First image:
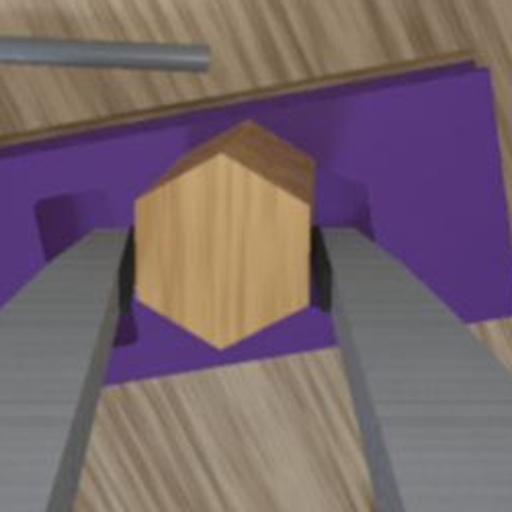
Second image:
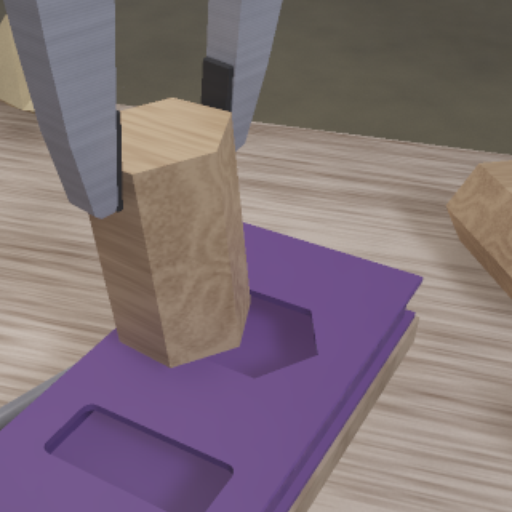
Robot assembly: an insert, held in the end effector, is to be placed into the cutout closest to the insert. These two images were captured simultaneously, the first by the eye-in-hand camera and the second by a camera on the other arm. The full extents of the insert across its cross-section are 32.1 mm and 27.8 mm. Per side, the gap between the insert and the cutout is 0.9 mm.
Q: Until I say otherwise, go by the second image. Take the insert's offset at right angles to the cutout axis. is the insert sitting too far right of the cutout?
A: no
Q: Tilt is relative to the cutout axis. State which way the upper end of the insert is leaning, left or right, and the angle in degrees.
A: Left, 7.4 degrees
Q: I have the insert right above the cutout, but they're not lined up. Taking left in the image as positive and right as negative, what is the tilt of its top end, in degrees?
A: 7.4°
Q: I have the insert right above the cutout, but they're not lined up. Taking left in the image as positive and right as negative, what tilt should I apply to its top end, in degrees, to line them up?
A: -7.4°
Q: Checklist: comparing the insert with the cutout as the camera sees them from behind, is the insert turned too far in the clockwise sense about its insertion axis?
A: Yes
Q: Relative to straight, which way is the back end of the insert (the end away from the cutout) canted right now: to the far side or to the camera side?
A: Camera side
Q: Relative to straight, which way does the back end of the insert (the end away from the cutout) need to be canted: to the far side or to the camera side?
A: Far side
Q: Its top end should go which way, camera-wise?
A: Away from the camera.
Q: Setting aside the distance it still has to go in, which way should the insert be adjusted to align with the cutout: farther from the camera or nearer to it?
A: Farther
